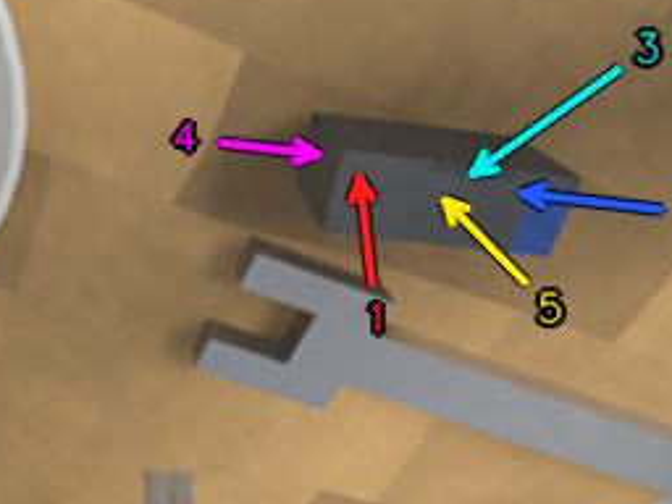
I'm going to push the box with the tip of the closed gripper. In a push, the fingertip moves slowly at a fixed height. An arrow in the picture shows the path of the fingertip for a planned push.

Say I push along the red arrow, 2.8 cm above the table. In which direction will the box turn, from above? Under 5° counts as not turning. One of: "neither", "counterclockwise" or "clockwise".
clockwise

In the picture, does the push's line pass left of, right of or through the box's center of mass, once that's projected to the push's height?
Left of it
